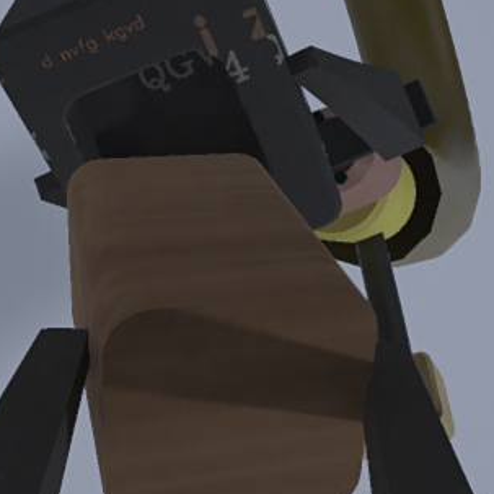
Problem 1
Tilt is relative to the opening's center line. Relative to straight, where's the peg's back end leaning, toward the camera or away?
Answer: It's leaning toward the camera.
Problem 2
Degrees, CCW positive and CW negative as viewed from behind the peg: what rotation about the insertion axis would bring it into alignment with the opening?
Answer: 26°
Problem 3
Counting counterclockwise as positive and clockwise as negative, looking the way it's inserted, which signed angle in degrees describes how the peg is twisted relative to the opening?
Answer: -26°
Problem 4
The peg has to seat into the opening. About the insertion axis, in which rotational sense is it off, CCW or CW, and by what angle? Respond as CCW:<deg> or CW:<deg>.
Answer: CW:26
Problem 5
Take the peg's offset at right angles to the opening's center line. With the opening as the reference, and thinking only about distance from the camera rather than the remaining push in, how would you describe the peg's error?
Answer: Closer to the camera than the target
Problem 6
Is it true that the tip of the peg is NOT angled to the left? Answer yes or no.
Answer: no
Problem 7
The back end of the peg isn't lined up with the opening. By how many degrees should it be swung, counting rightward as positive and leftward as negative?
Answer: -11°
